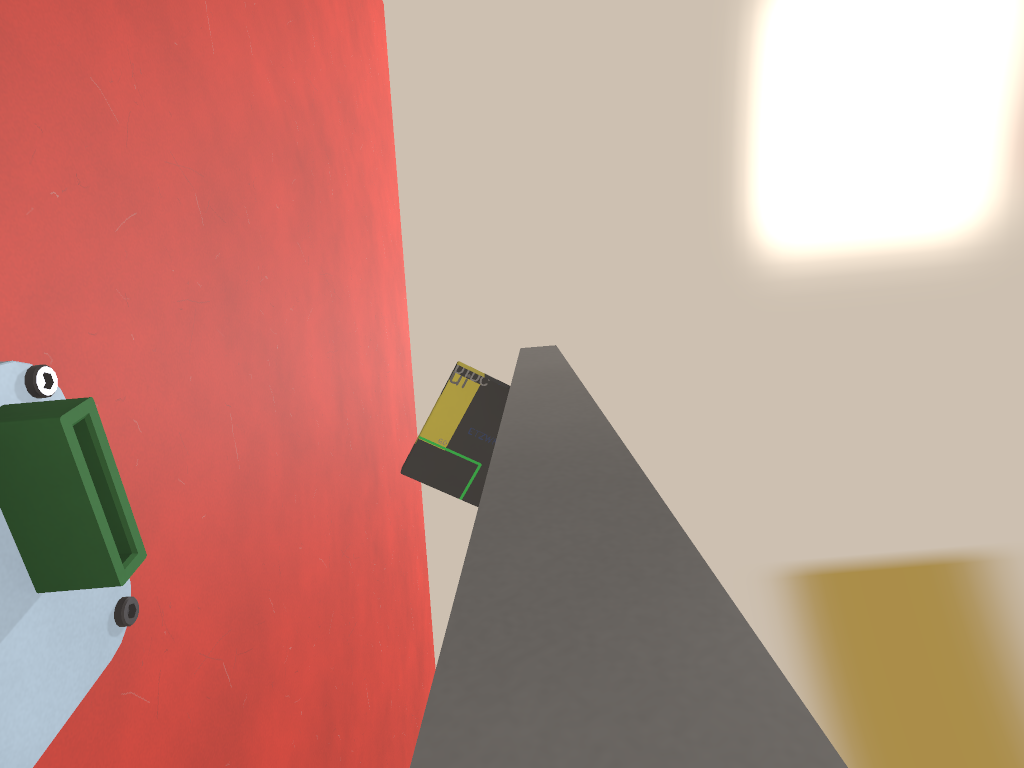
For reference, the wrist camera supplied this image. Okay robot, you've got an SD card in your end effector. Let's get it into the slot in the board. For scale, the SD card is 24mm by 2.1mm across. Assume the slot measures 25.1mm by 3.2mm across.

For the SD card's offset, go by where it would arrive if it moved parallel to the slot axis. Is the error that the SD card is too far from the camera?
Yes
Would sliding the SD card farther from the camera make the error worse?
Yes
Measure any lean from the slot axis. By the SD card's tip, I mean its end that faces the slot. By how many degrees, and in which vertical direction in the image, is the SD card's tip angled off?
29° up
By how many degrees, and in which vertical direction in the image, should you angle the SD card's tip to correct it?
29° down
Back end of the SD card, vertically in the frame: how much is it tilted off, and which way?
29°, down
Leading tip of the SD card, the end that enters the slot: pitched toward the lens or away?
Toward the lens
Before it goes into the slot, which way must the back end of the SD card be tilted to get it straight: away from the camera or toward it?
The back end must be tilted 16° toward the camera.
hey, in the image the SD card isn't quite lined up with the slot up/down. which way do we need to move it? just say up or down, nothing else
down
